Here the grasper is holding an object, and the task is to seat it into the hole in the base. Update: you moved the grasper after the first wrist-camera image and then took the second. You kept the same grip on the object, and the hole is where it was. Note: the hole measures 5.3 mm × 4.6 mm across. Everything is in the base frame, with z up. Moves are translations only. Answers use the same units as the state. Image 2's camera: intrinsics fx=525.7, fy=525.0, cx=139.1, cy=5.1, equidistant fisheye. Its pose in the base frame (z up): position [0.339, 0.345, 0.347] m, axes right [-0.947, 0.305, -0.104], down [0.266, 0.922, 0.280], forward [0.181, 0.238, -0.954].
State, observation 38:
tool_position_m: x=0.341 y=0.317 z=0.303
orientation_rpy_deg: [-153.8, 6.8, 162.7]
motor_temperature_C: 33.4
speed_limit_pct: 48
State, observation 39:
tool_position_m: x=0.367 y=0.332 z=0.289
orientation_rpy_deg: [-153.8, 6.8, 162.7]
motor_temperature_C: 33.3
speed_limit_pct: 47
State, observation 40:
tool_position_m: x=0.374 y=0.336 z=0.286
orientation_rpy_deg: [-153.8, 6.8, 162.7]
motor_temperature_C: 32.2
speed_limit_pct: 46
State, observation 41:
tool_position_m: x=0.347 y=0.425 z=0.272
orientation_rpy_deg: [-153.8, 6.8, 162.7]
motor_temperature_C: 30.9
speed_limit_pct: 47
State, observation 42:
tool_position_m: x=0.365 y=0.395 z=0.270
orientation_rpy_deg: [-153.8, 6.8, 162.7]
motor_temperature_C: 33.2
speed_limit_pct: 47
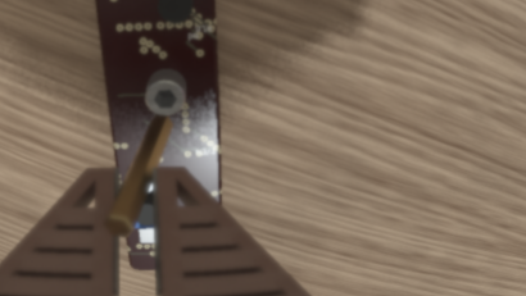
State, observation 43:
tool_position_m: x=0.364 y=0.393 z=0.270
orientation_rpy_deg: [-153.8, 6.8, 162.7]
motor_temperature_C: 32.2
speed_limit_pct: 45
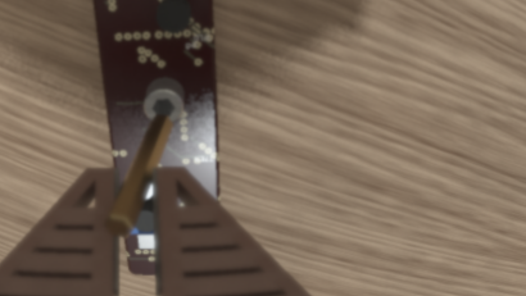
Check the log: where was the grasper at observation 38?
x=0.341 y=0.317 z=0.303
